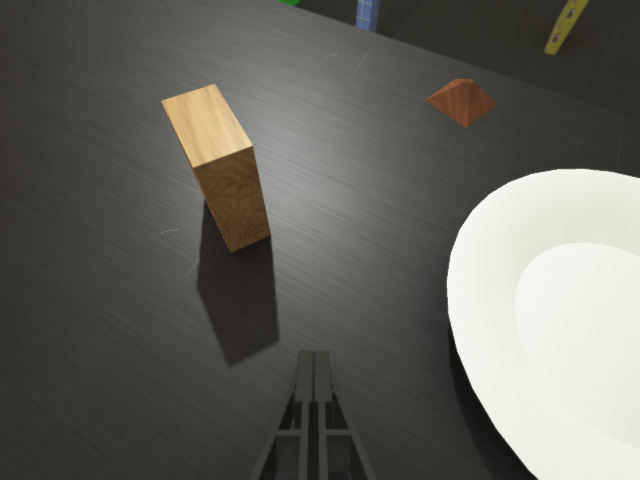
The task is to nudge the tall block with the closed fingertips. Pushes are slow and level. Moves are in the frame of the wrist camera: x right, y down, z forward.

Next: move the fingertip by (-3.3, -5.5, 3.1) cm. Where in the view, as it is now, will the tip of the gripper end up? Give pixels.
(248, 232)

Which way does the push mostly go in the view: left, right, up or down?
up

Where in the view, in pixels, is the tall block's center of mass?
(223, 177)

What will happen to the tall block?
It slides along with almost no turn.

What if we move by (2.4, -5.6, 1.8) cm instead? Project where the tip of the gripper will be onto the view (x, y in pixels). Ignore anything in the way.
(364, 229)

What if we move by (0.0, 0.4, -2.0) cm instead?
(312, 394)

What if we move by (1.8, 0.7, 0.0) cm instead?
(357, 378)

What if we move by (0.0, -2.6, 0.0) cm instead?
(313, 299)

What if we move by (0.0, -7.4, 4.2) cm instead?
(315, 196)
